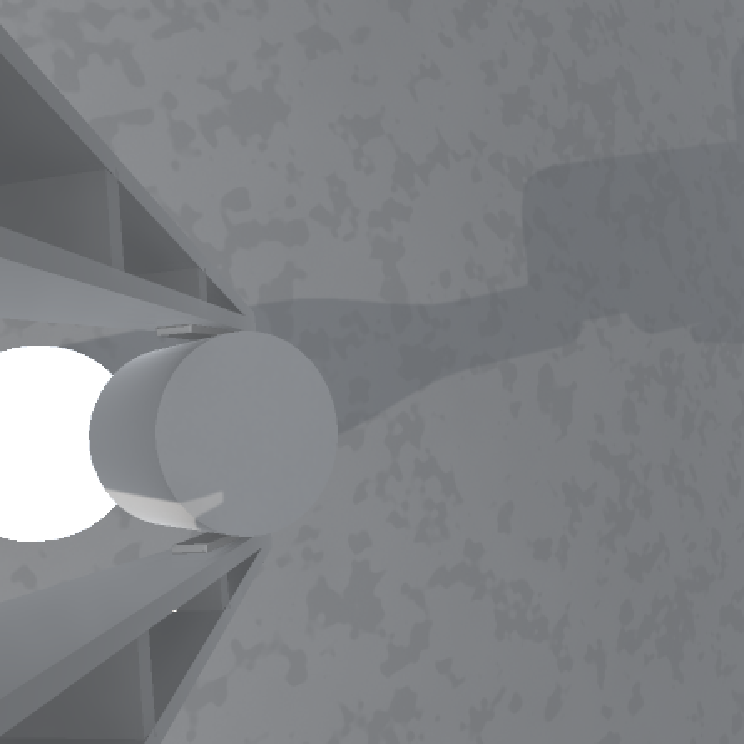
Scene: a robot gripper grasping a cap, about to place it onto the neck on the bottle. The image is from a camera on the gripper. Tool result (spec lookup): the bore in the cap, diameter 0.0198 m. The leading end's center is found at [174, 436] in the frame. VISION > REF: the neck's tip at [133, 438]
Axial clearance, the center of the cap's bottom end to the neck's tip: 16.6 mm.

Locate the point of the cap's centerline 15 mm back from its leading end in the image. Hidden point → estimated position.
[225, 434]
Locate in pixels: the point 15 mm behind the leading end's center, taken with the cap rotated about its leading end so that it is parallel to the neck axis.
[225, 434]
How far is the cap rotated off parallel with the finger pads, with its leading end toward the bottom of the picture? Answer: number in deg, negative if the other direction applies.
0
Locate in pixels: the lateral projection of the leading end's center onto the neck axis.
[178, 436]
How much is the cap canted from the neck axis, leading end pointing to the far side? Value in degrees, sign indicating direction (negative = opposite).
0
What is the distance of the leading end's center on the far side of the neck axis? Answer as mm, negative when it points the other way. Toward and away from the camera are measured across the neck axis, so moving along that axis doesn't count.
-0.6
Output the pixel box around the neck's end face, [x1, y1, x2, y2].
[73, 378, 188, 499]
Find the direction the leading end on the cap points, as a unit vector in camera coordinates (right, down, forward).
[-0.58, 0.08, 0.81]
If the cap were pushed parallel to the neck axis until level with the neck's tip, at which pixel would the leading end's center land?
[129, 438]
